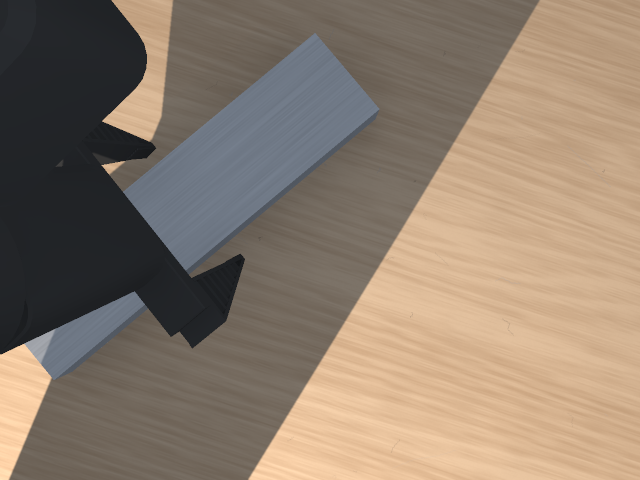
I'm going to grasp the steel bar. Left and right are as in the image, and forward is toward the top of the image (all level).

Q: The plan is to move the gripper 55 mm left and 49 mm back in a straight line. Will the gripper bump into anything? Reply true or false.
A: false
